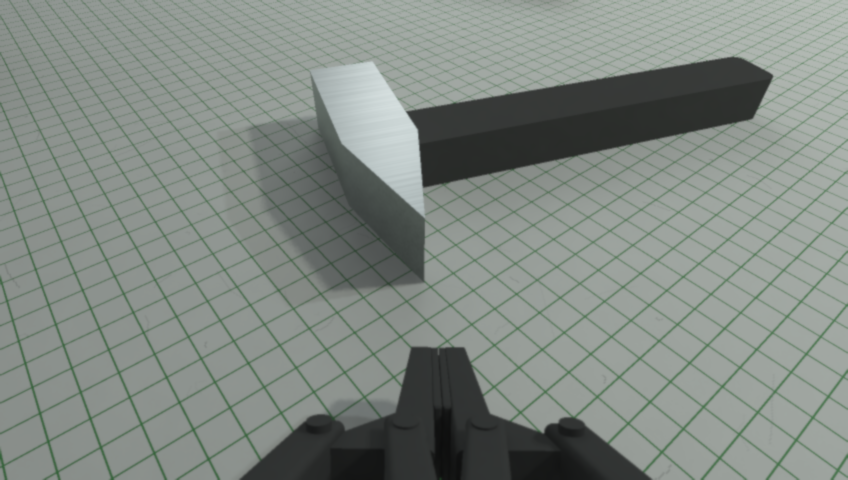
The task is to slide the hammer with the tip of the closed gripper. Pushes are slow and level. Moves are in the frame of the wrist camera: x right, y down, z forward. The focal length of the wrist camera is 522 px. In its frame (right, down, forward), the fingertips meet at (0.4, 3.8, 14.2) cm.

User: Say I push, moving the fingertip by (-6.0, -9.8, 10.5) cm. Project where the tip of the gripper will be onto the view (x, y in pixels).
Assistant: (304, 112)

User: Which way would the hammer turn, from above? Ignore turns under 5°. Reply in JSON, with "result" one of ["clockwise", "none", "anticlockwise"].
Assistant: {"result": "none"}
